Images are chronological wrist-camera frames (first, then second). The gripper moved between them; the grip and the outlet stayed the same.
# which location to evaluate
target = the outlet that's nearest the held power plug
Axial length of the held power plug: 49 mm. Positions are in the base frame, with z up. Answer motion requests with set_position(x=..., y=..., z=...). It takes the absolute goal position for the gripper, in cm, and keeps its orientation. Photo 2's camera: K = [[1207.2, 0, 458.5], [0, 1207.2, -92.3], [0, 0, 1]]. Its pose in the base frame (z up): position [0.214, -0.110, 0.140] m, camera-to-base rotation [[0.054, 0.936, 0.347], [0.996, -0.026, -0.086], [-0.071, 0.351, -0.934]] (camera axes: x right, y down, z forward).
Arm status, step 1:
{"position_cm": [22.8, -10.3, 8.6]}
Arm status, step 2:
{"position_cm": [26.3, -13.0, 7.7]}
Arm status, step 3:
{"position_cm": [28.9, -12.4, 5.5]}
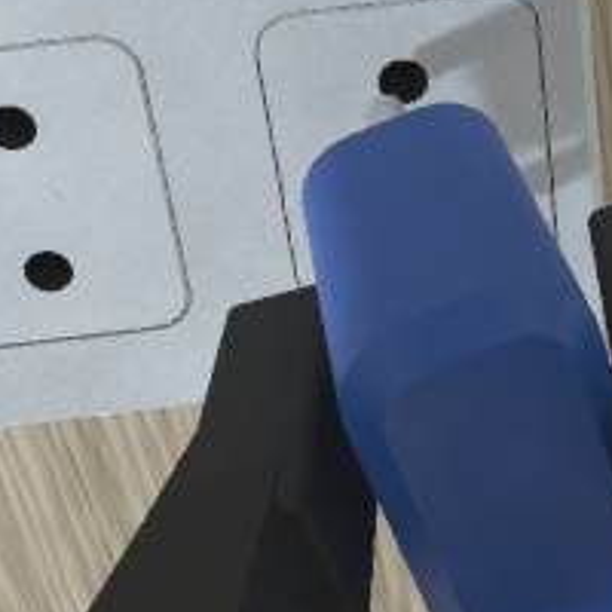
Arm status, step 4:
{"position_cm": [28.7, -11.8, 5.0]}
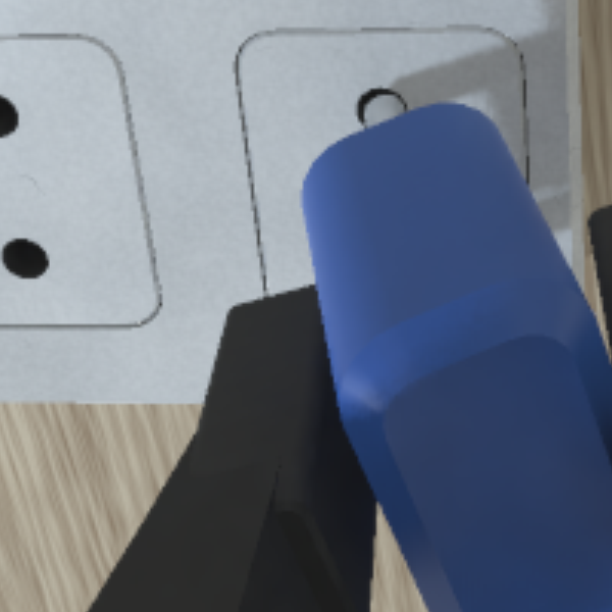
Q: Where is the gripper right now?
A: [28.7, -11.8, 5.0]
